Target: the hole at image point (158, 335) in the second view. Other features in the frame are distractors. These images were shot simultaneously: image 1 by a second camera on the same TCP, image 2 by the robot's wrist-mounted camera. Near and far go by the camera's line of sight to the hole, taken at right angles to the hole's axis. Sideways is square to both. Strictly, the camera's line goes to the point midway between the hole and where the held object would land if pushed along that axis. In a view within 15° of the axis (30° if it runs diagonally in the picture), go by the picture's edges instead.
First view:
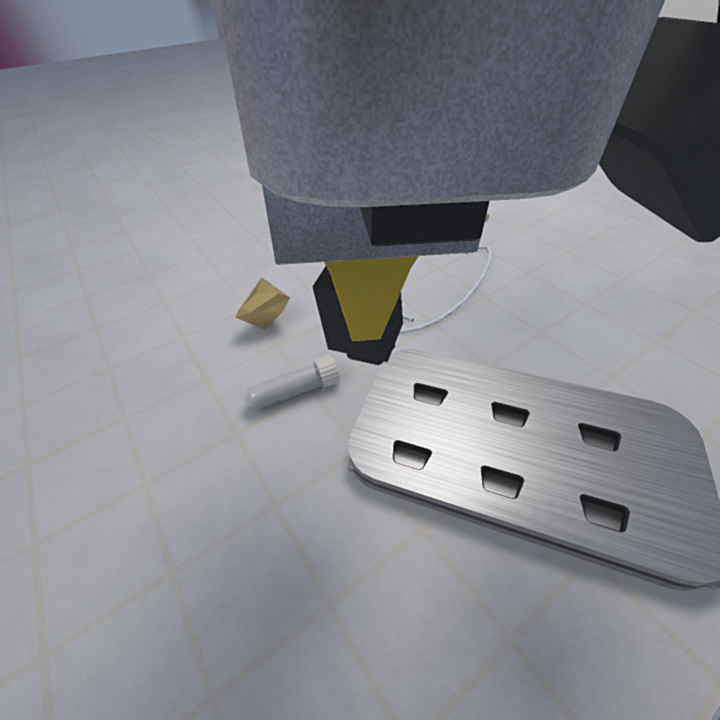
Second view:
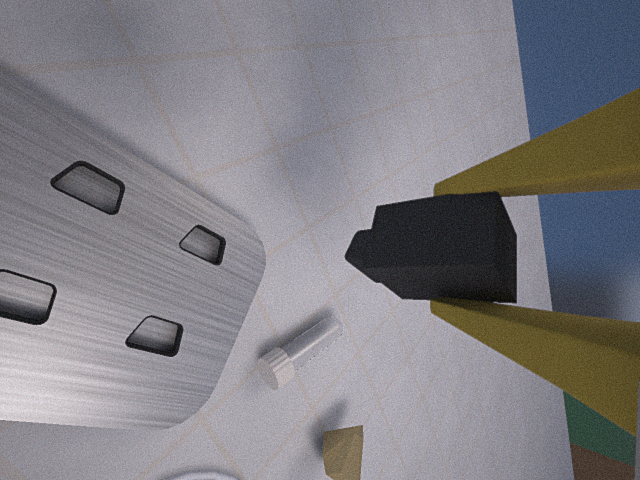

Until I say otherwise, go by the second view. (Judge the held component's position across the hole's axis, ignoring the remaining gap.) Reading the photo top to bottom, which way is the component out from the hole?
Toward the top
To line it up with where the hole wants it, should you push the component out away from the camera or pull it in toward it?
Pull in
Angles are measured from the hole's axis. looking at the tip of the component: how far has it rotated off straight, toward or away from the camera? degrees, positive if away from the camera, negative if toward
-2.9°
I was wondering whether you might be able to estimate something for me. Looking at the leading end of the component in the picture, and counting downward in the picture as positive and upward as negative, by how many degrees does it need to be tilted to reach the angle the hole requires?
-5.2°
